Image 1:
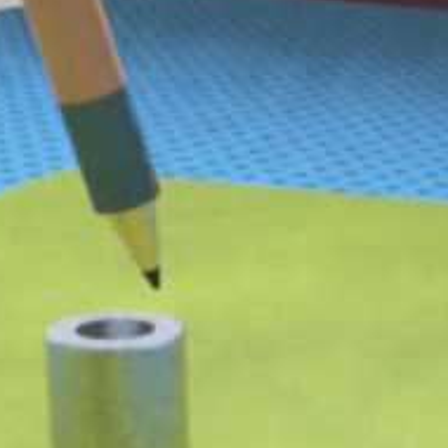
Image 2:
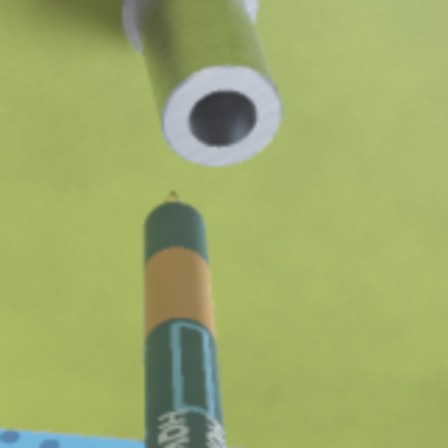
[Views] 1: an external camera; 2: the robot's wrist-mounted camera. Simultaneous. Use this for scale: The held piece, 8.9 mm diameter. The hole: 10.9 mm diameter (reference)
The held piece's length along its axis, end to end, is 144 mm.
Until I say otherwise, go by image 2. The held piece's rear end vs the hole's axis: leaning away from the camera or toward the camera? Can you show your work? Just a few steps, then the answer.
Leading end at [172, 193]
50 mm back along its center line: [181, 364]
If it were straight, that would be at [233, 436]
The difference has a component of 71.3 px toward the camera
At about 5.34 px/mm, that's 71.3 / 5.34 = 13.4 mm
Its rear end leans asin(13.4 / 50) = 16° that way, so its leading end points away from the camera
Answer: toward
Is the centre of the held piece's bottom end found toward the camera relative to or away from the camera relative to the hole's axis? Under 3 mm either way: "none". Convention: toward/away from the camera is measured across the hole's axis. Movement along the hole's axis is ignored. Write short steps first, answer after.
Image 2: leading end at [172, 193], hole at [222, 118]
Image 1: leading end at [157, 288], hole at [115, 329]
Let g be the gap along the axis, d the offset away from image 2's camera, and s the offset to the right in image 2
s ≈ -10.4 mm
In image 2 it looks 8.7 mm out along the axis: 0.6 g + 0.8 d + 0.03 s = 8.7
In image 1 it looks 5.0 mm out along the axis: 0.96 g + 0.01 d + 0.27 s = 5.0
Solving: g = 8.1 mm, d = 5.2 mm
Answer: away
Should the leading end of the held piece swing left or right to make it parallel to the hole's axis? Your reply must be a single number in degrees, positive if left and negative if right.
4
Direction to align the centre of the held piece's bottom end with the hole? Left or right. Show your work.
Leading end at [172, 193], hole at [222, 118]
Gap along the axis ≈ 8.1 mm
Pushed straight in, it lands at [165, 162]
Its miss has a component of 67.2 px left
Scale that way ≈ 6.46 px/mm
Offset = 67.2 / 6.46 = 10.4 mm
Answer: right
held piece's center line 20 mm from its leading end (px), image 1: [108, 144]
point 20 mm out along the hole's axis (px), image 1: [108, 182]
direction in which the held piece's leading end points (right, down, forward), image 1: [0.23, 0.87, 0.43]
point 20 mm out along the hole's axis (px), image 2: [247, 199]
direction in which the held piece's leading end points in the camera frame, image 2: [-0.13, -0.51, 0.85]
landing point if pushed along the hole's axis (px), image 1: [159, 348]
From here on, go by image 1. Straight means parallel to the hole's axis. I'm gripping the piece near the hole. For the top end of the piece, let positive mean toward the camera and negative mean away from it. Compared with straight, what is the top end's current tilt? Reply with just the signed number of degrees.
5
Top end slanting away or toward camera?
toward
